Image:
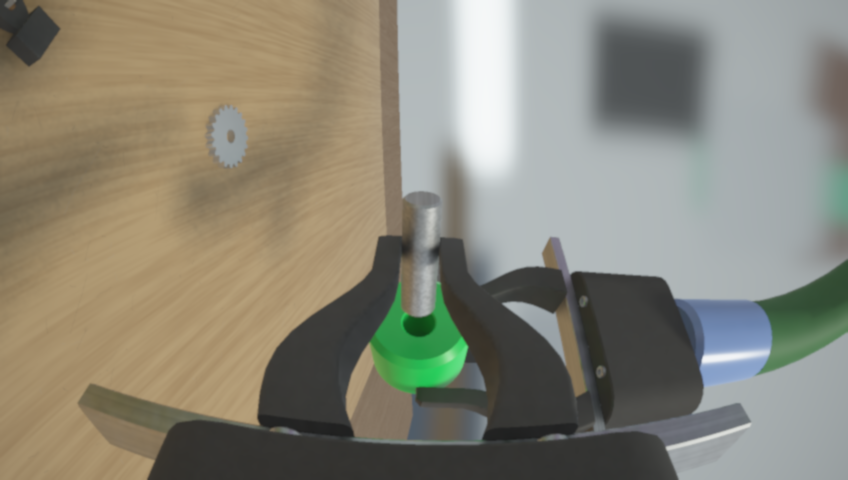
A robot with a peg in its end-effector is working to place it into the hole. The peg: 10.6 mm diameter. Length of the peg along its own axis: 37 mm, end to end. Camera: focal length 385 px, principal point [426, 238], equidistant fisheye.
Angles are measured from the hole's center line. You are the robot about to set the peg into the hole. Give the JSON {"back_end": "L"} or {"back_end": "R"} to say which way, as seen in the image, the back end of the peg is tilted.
{"back_end": "R"}
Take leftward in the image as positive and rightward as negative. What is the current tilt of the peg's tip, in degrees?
2°
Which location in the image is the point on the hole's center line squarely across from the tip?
[418, 296]
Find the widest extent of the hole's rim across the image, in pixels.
33 px
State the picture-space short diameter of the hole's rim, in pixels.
28 px
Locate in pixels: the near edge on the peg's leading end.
[417, 316]
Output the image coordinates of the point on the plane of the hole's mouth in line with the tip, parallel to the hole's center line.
[417, 331]
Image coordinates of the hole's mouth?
[418, 321]
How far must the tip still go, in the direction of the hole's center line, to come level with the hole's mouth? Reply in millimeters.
15.8 mm
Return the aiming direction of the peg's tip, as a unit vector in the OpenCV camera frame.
[-0.05, 0.87, 0.50]
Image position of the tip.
[417, 306]
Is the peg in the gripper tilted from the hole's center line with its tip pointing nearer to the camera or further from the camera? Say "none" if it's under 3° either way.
nearer
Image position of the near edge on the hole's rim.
[418, 336]
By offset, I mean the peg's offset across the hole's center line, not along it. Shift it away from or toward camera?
Away
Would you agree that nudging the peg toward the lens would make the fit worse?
Yes
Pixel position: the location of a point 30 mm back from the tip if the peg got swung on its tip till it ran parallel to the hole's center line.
[417, 241]
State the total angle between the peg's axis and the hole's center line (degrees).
17°
